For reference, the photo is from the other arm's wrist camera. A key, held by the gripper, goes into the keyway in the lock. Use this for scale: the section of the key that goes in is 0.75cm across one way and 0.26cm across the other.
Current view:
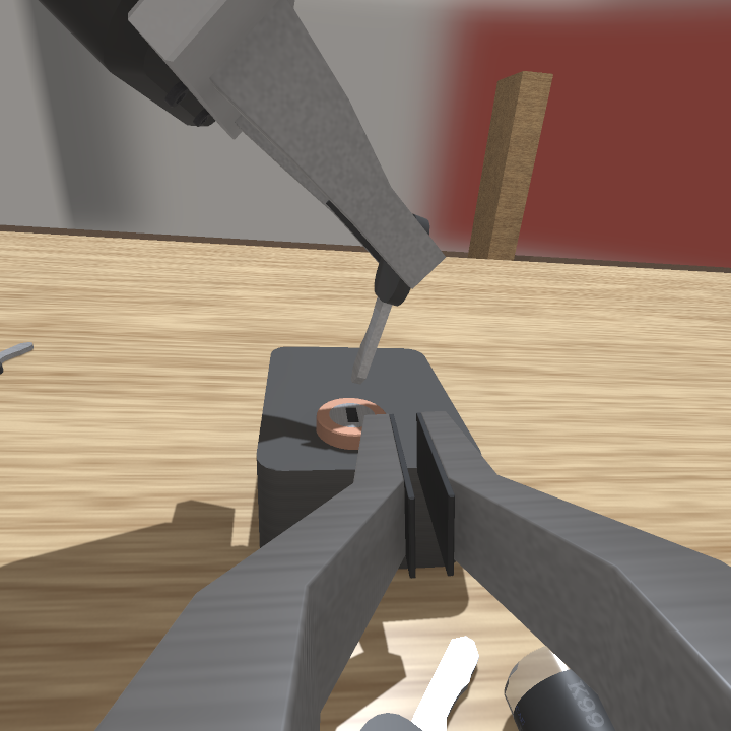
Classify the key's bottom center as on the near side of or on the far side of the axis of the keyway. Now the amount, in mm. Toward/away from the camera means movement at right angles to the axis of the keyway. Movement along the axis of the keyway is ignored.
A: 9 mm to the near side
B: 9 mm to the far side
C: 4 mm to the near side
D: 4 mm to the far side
D
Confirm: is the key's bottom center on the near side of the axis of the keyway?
No
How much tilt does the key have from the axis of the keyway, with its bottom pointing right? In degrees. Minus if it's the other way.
-14
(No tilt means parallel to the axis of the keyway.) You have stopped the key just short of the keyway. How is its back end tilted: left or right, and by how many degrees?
Right, 14°
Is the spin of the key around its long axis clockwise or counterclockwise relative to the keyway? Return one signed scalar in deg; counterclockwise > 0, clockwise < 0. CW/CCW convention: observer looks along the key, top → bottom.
+3
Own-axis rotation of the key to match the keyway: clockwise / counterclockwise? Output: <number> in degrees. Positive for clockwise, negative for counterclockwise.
+3
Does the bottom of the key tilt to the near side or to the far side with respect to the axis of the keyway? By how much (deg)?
Near side, 7 degrees
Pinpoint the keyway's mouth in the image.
(352, 414)
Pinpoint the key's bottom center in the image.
(355, 381)
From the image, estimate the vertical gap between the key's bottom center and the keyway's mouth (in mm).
9 mm
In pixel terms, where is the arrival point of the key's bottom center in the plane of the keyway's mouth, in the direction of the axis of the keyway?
(353, 408)
